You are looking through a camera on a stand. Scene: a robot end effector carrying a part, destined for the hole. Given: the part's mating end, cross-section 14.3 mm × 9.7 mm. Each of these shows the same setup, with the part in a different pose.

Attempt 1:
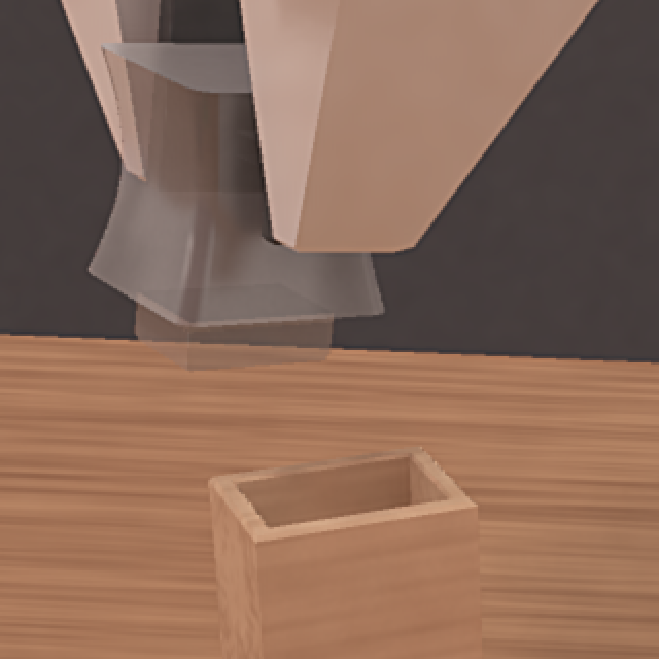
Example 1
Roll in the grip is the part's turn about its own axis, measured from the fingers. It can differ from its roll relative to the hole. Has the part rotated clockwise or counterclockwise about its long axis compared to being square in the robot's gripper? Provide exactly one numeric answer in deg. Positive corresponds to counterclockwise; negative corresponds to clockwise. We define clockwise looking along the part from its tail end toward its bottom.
0
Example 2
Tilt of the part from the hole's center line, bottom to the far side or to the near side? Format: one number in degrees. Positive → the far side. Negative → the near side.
-2
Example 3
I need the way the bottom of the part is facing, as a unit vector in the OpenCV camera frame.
[-0.15, 0.93, 0.33]

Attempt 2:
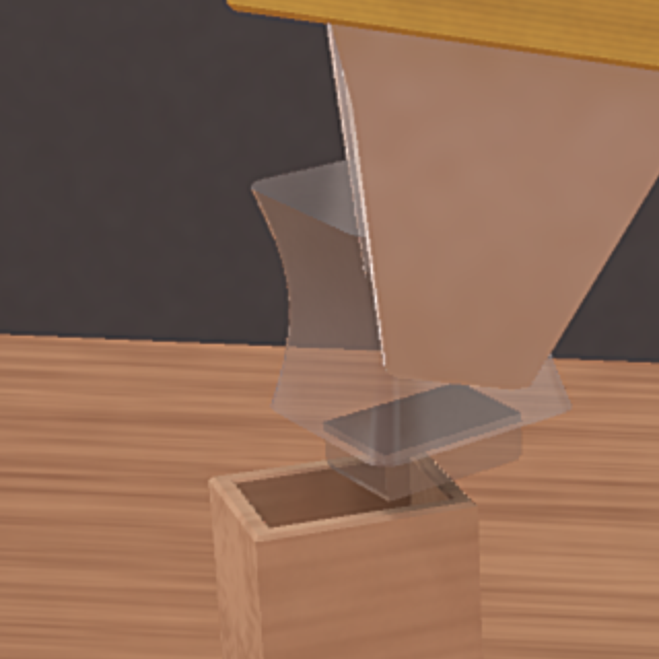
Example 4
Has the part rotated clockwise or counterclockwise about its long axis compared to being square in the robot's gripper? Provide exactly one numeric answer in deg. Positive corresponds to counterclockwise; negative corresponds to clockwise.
29
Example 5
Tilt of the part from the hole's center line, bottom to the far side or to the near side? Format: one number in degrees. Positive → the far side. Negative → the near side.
2
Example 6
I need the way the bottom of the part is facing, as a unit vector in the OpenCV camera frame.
[-0.01, 0.90, 0.43]

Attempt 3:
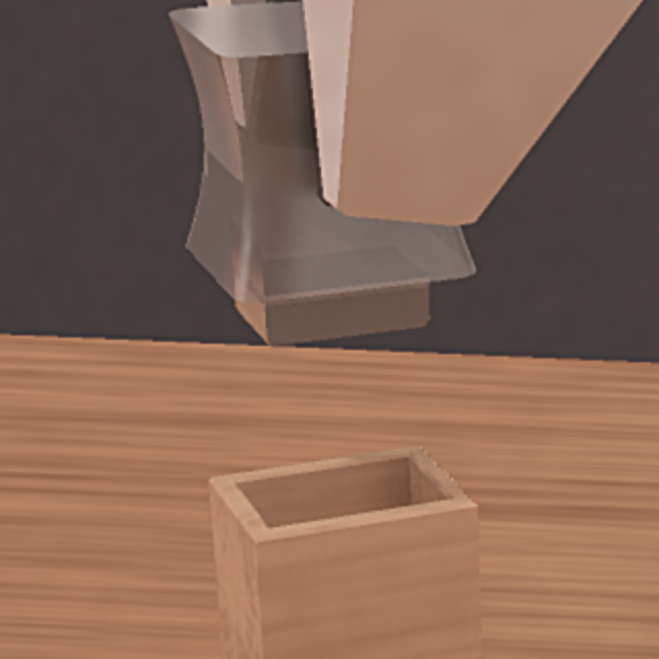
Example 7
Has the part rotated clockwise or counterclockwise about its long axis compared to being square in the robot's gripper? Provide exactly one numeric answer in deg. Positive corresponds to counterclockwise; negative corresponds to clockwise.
0
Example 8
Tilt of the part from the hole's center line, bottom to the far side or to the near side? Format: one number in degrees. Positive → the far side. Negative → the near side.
0
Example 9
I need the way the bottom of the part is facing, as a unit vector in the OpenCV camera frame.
[-0.03, 0.92, 0.39]

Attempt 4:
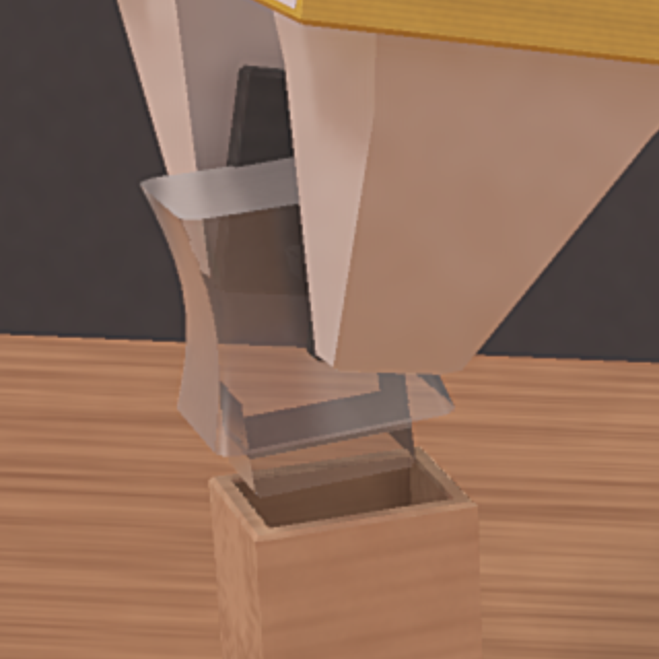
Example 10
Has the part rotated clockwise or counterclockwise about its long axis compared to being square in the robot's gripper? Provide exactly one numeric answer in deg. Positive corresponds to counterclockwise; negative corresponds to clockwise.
-8
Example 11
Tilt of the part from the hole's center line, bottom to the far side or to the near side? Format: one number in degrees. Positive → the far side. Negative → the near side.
-4
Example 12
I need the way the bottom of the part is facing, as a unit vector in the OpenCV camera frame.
[0.06, 0.94, 0.35]

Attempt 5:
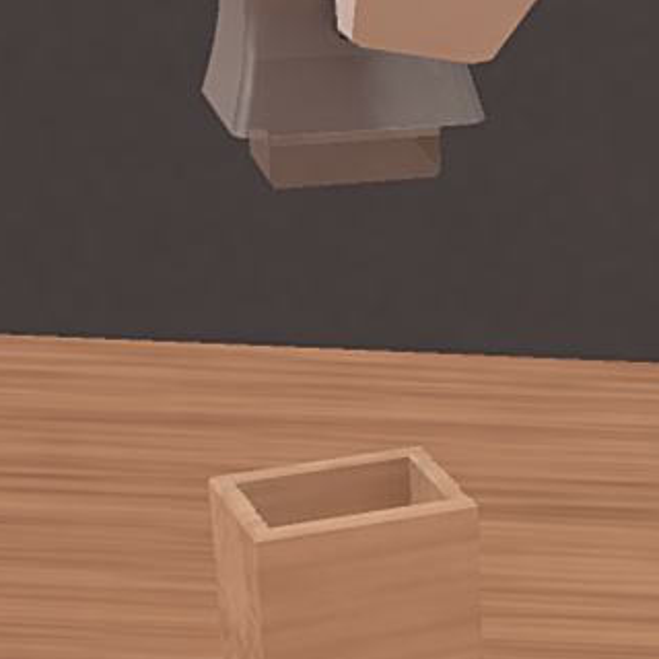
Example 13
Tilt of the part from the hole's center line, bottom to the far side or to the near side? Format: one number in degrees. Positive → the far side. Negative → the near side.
0
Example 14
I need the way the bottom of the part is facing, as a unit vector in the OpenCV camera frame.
[-0.03, 0.92, 0.39]

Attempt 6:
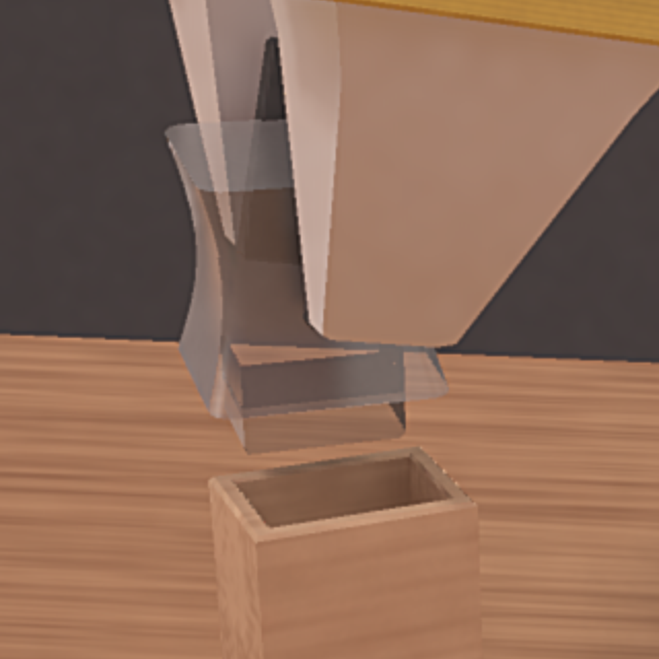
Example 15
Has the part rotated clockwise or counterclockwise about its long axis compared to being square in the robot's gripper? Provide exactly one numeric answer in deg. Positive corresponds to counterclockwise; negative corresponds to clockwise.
-4
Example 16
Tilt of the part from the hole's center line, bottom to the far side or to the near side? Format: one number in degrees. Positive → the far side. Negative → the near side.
3
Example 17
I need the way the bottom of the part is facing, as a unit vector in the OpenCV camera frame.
[-0.05, 0.90, 0.43]

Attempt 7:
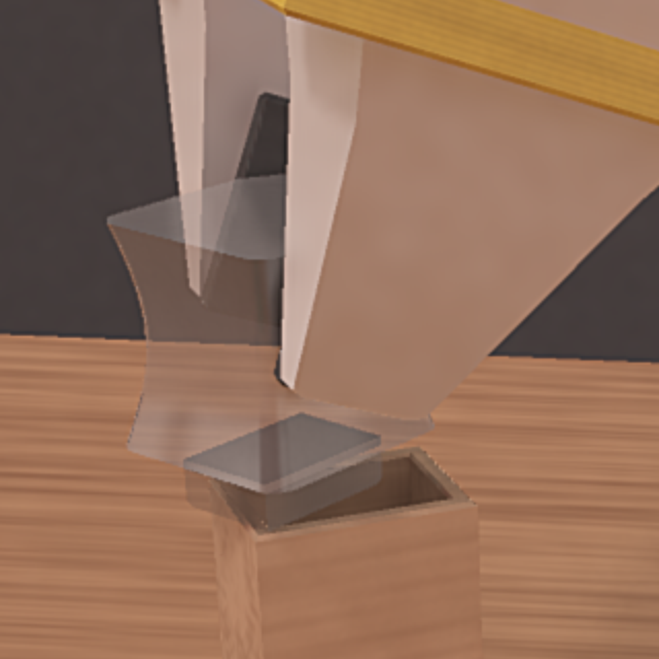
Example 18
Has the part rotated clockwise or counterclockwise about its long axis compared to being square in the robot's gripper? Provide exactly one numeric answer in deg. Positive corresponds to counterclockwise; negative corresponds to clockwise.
30
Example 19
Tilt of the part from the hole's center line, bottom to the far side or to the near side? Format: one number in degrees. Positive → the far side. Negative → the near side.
0
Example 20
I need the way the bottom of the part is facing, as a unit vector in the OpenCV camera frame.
[-0.03, 0.92, 0.39]

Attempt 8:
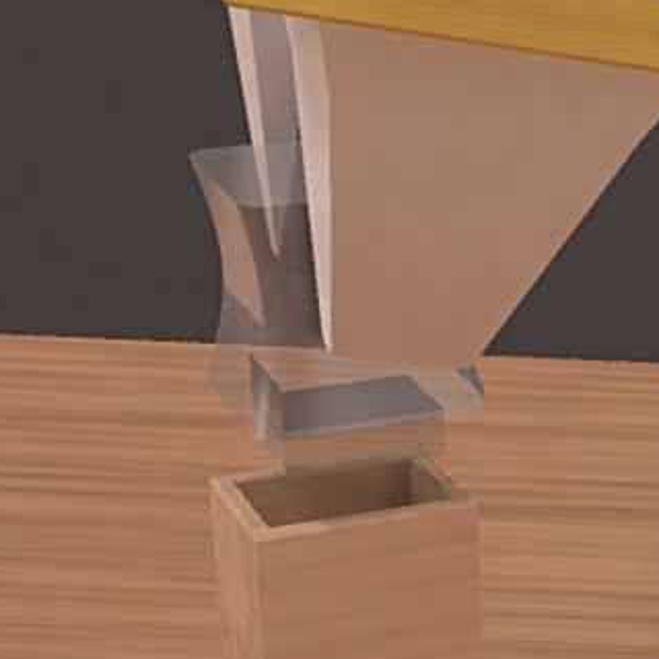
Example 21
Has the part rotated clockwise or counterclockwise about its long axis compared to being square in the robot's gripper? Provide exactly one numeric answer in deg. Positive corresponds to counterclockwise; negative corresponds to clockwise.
7
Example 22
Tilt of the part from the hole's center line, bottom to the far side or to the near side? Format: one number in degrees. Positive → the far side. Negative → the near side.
0
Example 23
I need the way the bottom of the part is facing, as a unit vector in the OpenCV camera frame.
[-0.03, 0.92, 0.39]
